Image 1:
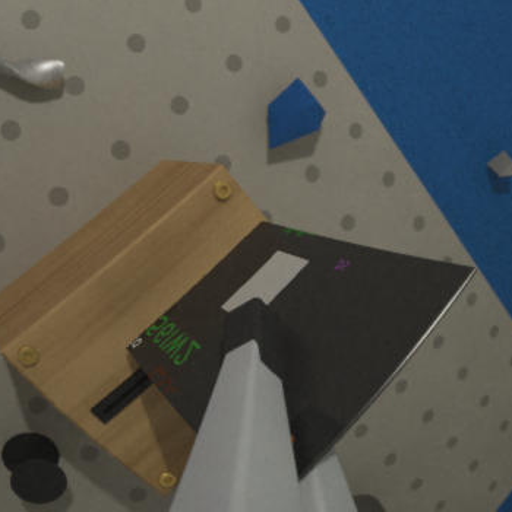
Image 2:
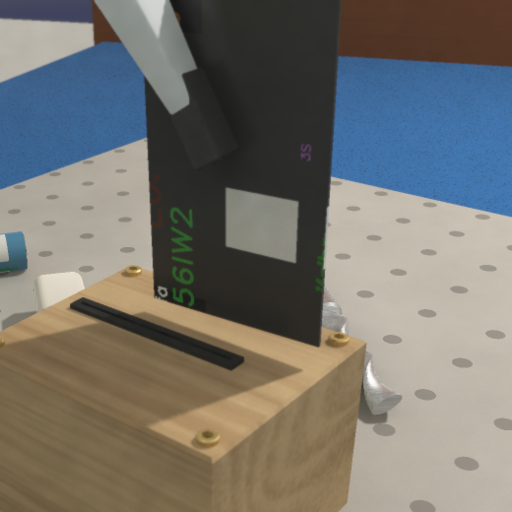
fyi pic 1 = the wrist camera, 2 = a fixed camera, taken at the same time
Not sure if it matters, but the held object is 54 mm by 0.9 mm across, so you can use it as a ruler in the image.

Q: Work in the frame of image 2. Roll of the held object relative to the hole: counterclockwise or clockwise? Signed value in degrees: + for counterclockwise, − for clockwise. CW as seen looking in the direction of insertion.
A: 1
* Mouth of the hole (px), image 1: (173, 353)
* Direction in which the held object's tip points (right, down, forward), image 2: [0.07, 0.86, 0.50]
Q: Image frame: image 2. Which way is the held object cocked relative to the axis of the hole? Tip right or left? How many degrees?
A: Right, 1 degree
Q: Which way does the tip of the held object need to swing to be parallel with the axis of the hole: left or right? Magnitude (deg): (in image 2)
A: Left, 1 degree
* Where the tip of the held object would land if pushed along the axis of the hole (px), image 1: (192, 282)
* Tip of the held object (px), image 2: (231, 321)
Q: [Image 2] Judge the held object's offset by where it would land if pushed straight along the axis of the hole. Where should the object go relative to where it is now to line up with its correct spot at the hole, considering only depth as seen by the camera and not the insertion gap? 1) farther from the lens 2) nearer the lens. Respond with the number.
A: 1
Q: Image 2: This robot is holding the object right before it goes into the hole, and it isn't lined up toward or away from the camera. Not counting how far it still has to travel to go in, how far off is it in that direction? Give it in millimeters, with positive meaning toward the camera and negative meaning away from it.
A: +1.3 mm
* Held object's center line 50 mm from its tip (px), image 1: (279, 335)
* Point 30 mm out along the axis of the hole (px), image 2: (149, 228)
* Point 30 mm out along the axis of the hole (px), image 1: (214, 389)
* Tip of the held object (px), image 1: (196, 285)
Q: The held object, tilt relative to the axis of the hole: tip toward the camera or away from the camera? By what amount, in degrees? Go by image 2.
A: Toward, 1 degree
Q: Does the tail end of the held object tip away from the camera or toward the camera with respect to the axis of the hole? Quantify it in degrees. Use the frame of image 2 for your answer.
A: Away, 1 degree
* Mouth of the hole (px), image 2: (151, 328)
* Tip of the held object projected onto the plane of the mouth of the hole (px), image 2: (231, 331)
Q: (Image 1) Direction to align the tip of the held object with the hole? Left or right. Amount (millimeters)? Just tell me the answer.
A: Left, 5.9 mm
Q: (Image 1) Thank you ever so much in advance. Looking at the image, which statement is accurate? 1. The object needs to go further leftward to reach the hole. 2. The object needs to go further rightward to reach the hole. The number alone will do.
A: 1
